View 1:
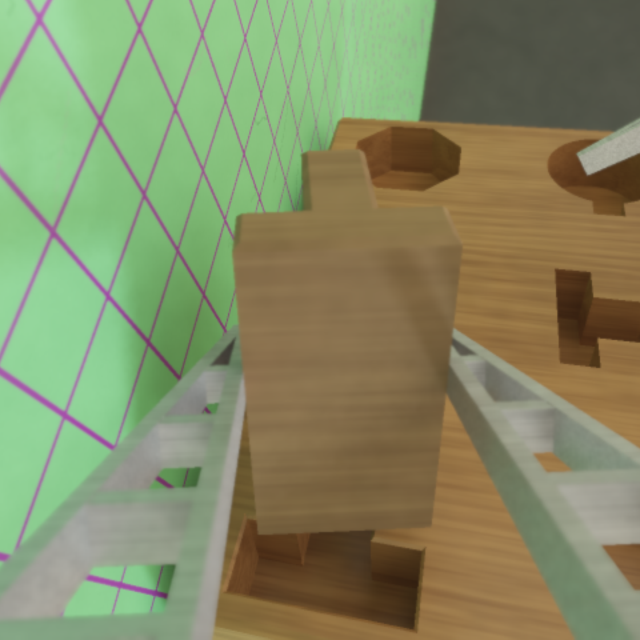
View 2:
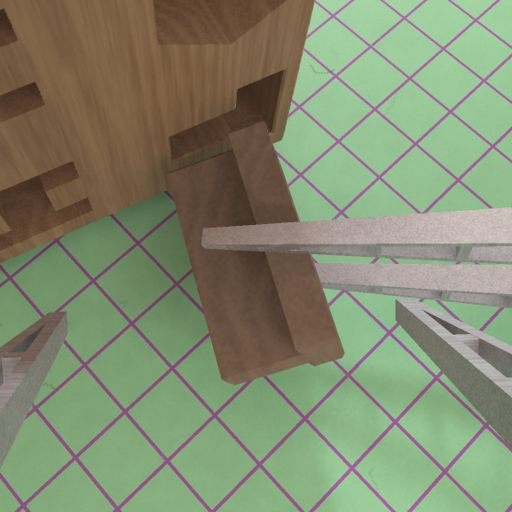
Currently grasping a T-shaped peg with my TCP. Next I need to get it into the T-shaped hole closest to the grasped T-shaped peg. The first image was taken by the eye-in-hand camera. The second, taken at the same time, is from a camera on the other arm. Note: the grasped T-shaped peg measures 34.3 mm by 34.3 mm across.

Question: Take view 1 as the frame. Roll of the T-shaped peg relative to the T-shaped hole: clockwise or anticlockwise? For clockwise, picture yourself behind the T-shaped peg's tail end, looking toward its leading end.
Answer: Anticlockwise

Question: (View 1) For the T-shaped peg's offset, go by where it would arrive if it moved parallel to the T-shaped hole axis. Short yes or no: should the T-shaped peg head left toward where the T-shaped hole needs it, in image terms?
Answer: Yes

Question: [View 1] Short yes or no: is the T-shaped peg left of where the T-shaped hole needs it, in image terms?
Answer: No

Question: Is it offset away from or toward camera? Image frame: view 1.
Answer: Away

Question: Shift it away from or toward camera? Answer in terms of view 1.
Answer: Toward

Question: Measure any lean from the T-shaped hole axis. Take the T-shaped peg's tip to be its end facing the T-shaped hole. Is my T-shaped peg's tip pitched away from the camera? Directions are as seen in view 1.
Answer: No.

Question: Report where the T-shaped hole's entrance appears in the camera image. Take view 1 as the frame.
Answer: [335, 516]

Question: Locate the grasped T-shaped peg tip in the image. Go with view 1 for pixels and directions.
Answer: [338, 466]

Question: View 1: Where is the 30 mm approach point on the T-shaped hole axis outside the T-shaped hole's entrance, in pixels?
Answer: [327, 444]

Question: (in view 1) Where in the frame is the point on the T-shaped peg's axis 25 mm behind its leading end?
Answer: [338, 380]

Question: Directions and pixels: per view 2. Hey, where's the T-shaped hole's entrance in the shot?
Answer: [225, 127]

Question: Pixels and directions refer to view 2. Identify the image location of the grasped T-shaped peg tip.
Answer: [221, 160]

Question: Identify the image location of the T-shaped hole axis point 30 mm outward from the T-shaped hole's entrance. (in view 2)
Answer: [268, 203]

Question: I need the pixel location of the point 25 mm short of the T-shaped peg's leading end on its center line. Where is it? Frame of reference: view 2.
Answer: [242, 230]

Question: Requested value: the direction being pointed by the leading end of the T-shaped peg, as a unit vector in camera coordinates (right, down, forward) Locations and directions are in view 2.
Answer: [-0.25, -0.90, 0.36]

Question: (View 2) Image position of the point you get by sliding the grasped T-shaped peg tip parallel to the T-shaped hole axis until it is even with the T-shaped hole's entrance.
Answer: [207, 134]

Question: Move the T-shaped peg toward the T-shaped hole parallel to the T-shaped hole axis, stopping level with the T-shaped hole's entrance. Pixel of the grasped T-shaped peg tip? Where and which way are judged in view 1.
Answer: [340, 489]

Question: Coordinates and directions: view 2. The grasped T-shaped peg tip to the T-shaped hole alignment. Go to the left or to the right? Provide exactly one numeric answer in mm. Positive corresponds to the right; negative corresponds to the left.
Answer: 6

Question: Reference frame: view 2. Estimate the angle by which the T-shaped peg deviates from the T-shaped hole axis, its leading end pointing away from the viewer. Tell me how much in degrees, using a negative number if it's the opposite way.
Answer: 3.6

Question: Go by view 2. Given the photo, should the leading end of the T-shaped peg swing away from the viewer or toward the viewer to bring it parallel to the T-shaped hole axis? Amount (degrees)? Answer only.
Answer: 3.6° toward
